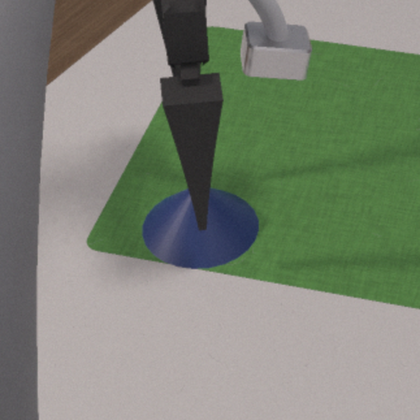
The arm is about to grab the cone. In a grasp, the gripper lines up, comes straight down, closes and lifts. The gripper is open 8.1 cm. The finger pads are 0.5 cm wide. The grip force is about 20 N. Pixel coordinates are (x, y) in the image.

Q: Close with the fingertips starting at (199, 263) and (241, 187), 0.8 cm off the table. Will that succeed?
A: No
